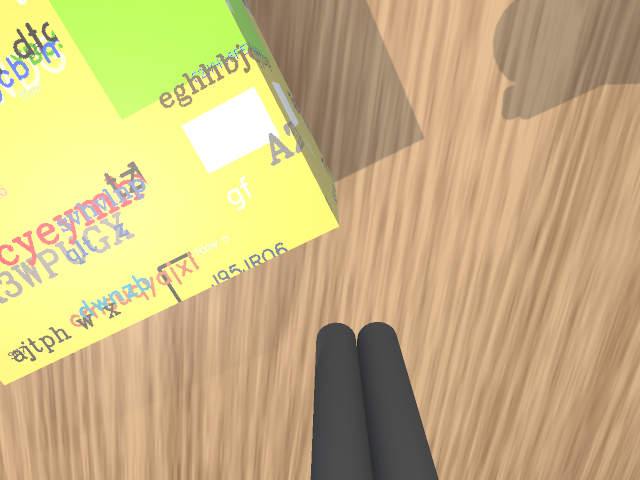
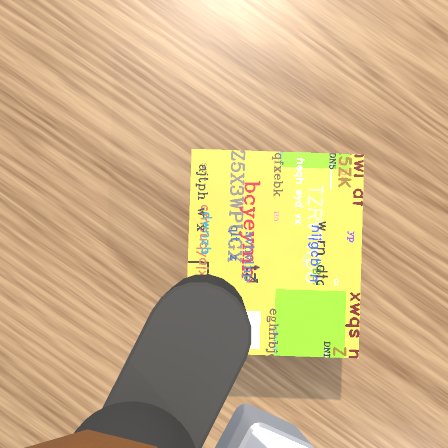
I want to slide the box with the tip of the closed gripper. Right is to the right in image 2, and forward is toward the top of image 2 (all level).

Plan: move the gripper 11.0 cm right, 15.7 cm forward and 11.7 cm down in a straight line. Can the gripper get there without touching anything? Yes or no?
No
